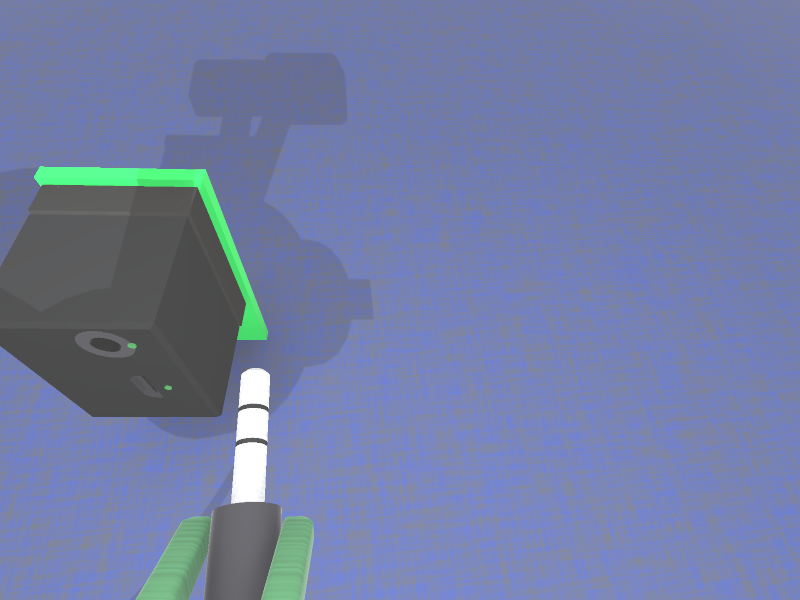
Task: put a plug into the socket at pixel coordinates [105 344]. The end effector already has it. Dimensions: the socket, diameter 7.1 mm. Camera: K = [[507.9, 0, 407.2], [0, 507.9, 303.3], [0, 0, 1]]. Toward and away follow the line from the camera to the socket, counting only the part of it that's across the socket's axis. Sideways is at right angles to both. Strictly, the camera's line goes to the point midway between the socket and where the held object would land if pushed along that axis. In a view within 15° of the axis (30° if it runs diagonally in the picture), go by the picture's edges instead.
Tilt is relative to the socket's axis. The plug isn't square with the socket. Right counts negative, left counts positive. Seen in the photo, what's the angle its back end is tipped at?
-5°

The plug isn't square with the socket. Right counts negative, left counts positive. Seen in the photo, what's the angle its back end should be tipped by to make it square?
5°

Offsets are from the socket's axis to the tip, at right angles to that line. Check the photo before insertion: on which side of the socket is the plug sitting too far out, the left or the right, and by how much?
The right, 33 mm

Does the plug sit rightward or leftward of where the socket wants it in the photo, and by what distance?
Rightward, 33 mm

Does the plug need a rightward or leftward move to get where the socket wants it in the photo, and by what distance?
Leftward, 33 mm

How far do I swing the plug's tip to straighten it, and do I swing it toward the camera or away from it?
3°, toward the camera

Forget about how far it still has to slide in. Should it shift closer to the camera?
No

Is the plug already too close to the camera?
Yes

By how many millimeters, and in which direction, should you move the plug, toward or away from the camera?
20 mm away from the camera
